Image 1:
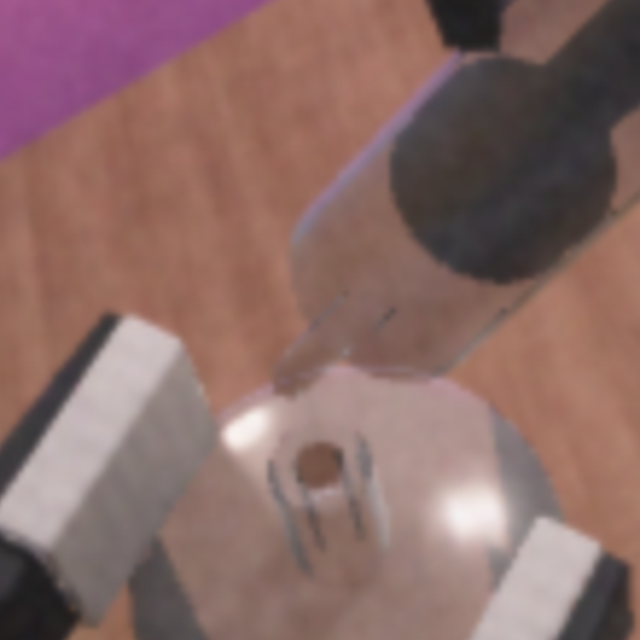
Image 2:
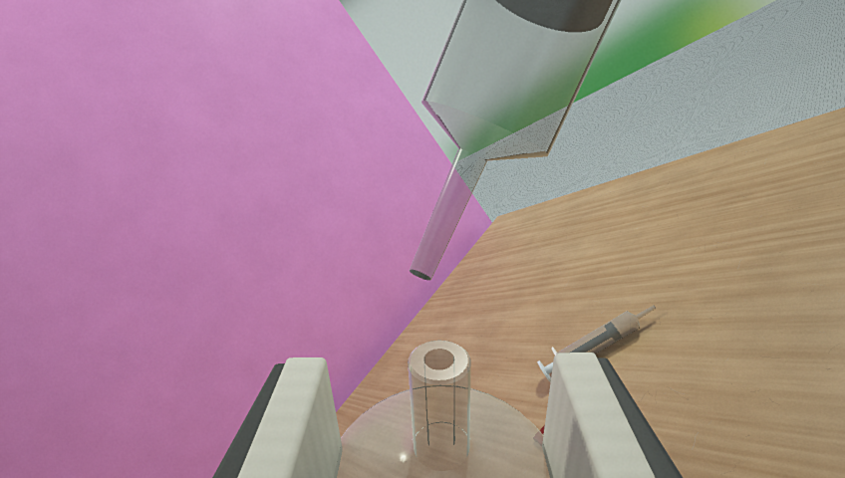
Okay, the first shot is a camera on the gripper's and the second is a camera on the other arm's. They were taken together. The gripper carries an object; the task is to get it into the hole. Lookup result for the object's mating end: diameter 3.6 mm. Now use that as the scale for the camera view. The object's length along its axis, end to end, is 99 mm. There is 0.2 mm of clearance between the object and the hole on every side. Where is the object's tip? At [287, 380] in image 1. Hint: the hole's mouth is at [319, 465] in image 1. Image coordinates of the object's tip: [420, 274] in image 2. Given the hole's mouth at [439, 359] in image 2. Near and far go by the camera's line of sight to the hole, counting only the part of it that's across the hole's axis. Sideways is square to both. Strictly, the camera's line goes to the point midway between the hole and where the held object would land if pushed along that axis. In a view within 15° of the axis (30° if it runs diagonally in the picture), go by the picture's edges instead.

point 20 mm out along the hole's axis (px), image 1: [288, 363]
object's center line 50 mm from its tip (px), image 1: [602, 73]
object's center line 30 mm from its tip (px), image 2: [528, 29]
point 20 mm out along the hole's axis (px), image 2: [435, 218]
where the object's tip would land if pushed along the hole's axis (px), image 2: [423, 352]
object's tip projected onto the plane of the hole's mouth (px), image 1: [305, 440]
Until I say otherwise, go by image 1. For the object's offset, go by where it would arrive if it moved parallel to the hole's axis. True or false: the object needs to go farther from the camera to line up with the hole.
False
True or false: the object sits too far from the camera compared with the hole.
True
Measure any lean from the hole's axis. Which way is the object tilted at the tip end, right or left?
Left
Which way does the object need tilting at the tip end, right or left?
Right
